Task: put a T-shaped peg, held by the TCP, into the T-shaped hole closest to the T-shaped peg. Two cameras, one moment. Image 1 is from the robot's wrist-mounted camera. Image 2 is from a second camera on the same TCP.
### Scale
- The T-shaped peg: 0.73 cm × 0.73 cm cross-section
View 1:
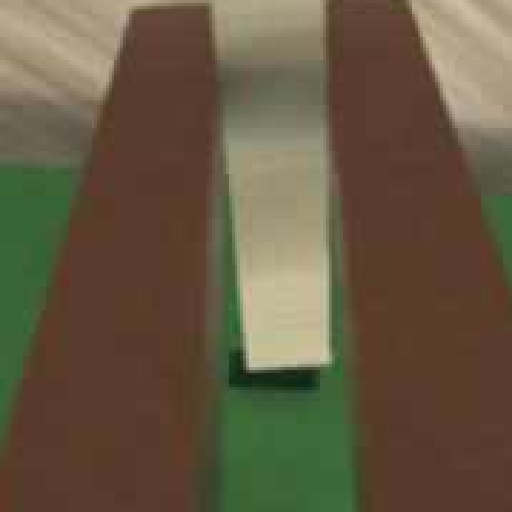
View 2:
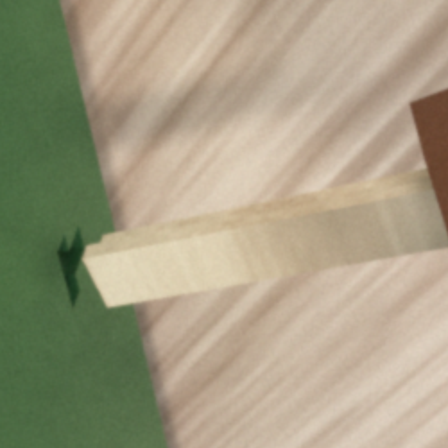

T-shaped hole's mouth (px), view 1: (273, 343)
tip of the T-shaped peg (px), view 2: (101, 262)
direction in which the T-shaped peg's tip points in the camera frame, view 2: [-0.87, 0.24, 0.42]
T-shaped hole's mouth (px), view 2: (73, 258)
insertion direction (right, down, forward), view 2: [-0.93, 0.07, 0.35]
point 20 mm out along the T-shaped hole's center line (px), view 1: (312, 234)
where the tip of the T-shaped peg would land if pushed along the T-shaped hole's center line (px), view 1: (281, 343)
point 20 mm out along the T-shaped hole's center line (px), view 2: (245, 255)
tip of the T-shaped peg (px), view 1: (287, 327)
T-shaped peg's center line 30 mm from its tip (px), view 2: (361, 212)
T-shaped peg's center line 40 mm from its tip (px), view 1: (272, 66)
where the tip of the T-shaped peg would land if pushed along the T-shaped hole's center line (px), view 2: (75, 263)
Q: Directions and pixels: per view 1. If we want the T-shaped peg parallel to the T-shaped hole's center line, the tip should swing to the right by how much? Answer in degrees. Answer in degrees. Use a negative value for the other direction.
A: -10.8
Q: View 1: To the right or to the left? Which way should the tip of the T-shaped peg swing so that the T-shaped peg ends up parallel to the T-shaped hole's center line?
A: left
